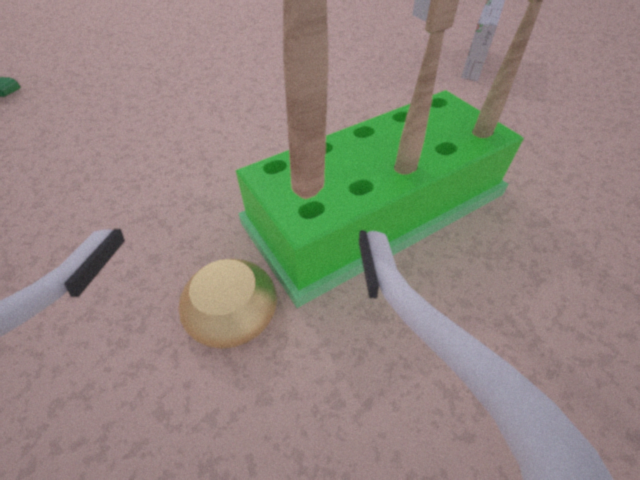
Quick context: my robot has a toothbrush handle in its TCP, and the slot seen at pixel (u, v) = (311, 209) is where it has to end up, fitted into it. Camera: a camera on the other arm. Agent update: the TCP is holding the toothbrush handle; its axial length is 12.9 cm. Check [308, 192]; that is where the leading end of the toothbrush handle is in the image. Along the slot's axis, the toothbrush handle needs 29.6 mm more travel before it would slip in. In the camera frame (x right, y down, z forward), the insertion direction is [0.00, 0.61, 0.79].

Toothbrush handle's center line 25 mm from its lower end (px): [307, 139]
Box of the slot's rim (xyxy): [297, 201, 325, 219]
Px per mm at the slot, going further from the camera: 1.5
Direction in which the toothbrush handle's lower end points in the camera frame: [-0.02, 0.58, 0.81]
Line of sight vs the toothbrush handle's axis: 45 degrees
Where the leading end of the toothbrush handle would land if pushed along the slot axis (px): [309, 240]
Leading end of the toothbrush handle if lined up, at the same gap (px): [309, 160]

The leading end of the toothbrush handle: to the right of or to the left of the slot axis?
Left

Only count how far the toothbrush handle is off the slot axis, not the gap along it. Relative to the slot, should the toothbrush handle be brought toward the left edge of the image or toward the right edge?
It should be brought toward the right edge.

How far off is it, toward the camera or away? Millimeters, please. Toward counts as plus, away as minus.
+19.2 mm

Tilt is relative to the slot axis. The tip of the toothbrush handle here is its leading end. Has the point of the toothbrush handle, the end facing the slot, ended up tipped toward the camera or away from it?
Away from it

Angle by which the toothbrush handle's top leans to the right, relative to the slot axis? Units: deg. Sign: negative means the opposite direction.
1
